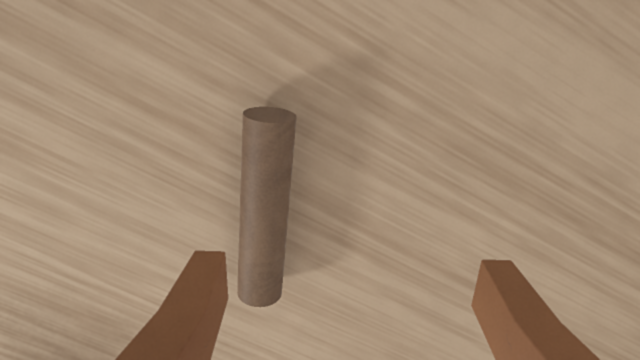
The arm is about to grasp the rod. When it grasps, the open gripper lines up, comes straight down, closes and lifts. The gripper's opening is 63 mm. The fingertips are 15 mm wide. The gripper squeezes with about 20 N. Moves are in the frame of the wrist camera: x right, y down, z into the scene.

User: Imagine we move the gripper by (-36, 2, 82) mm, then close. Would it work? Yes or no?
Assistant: No
